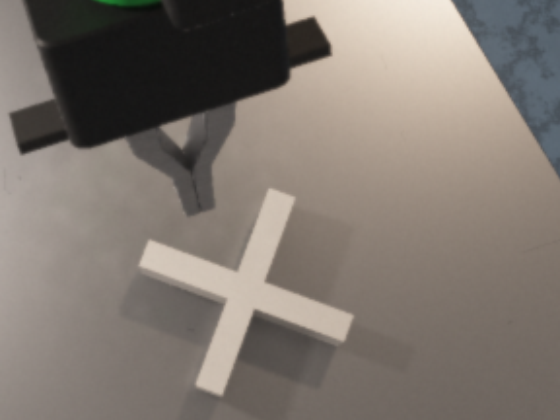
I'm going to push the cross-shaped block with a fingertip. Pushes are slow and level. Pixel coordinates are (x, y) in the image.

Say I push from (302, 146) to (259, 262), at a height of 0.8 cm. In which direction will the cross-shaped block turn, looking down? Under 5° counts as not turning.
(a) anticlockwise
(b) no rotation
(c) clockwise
b
